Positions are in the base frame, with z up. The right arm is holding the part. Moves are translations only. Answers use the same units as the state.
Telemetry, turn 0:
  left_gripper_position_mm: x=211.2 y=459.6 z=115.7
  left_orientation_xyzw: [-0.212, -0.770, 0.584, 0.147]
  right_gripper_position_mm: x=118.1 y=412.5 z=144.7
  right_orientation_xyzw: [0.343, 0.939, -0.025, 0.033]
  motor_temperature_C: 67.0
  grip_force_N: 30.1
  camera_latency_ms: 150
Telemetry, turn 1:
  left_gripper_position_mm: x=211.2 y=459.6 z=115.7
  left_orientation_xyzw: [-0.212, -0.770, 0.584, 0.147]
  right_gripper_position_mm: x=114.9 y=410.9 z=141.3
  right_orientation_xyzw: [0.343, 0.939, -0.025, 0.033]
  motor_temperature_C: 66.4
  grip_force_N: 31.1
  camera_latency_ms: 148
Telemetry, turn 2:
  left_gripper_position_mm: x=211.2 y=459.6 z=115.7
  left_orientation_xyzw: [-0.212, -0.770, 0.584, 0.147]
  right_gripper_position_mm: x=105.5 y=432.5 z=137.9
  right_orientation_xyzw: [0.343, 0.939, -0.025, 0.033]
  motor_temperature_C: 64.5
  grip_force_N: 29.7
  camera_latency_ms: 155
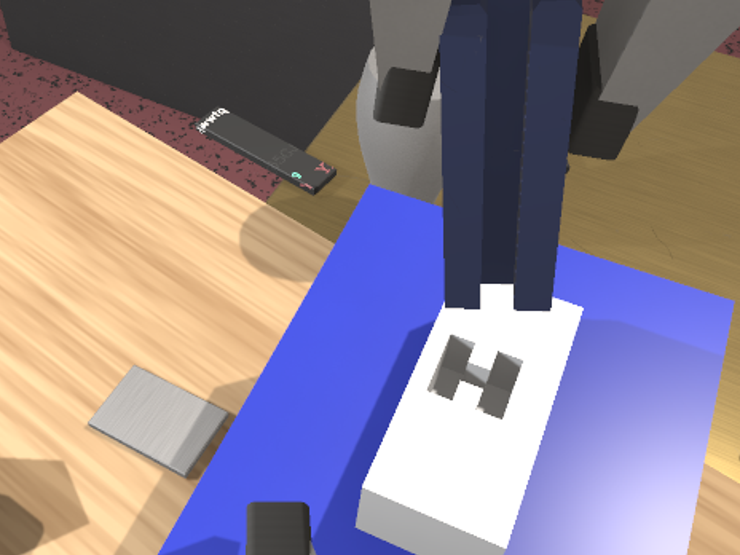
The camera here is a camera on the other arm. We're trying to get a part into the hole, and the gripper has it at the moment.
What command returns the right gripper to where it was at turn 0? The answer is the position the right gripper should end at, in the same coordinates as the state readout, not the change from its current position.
x=118.1 y=412.5 z=144.7
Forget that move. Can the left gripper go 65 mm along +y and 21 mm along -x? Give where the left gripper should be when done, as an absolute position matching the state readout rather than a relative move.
x=190.2 y=524.6 z=115.7
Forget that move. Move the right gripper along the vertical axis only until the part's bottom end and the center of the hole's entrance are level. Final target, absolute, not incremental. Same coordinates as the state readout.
x=105.5 y=432.5 z=73.1
